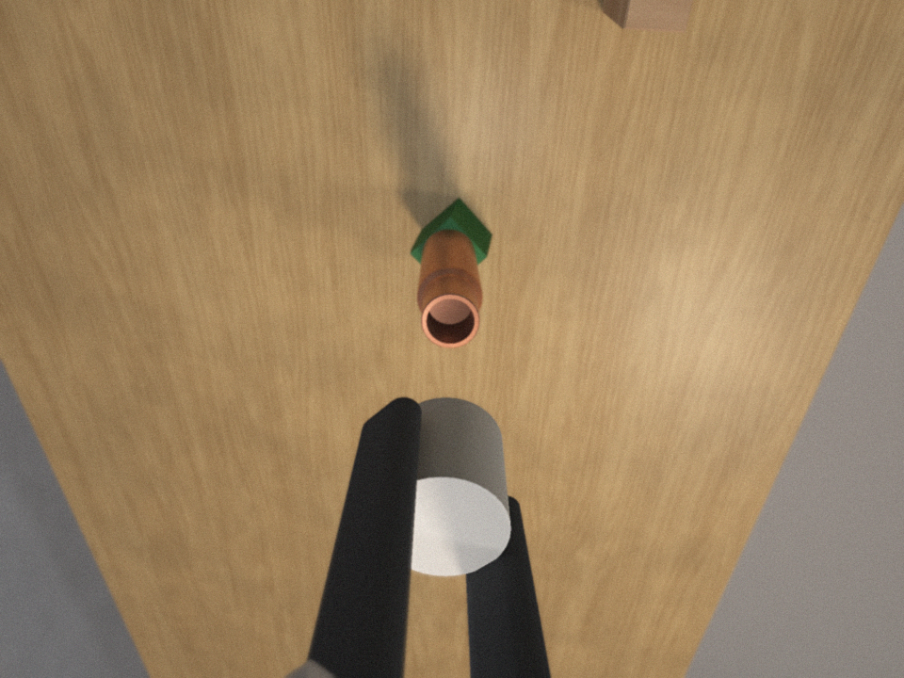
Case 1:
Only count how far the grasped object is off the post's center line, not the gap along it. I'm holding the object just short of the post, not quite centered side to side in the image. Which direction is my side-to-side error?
Leftward.

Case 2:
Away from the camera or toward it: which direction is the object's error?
Away from the camera.

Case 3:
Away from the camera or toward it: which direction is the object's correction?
Toward the camera.

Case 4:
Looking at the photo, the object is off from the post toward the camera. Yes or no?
No

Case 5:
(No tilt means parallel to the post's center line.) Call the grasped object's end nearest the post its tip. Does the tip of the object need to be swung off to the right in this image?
No.

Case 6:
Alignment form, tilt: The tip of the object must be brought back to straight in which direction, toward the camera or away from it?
The tip must be brought back 3.9° away from the camera.

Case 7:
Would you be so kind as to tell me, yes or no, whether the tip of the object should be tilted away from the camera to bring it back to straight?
Yes
